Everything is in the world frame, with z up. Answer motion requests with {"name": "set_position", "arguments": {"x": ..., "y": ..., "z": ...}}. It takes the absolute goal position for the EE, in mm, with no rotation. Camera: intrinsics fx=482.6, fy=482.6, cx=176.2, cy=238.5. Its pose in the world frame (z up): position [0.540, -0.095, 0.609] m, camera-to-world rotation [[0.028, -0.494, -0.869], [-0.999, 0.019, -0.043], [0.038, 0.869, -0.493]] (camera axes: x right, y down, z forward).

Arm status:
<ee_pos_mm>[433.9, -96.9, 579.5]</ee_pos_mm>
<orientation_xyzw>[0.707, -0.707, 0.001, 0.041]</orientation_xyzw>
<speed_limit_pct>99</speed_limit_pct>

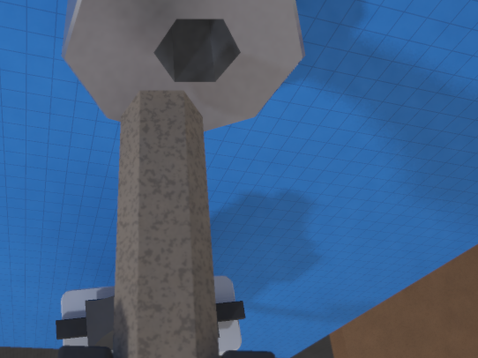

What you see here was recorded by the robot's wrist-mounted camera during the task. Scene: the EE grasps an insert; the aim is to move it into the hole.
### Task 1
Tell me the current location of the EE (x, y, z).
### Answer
[433.9, -96.9, 579.5]

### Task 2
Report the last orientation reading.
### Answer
[0.707, -0.707, 0.001, 0.041]

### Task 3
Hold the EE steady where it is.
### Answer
{"name": "set_position", "arguments": {"x": 433.9, "y": -96.9, "z": 579.5}}

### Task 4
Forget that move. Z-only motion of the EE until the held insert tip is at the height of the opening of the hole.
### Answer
{"name": "set_position", "arguments": {"x": 433.9, "y": -96.9, "z": 554.5}}
